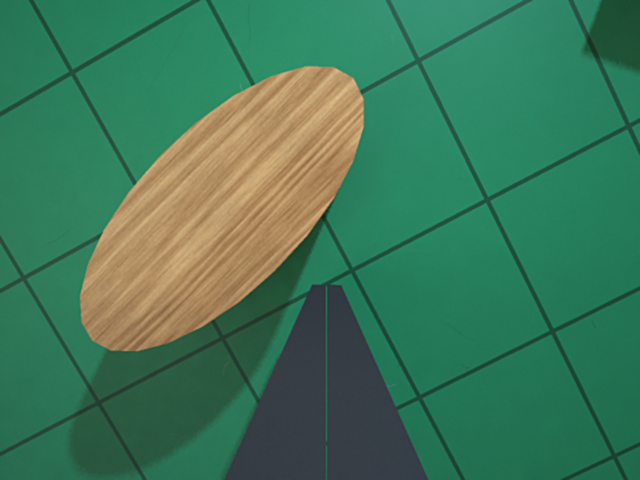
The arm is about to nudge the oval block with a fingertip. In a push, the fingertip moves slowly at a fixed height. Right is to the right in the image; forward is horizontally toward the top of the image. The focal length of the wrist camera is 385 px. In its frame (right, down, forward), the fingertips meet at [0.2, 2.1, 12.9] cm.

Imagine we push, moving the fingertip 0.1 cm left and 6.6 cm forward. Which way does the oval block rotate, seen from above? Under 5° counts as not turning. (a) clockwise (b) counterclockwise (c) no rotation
b
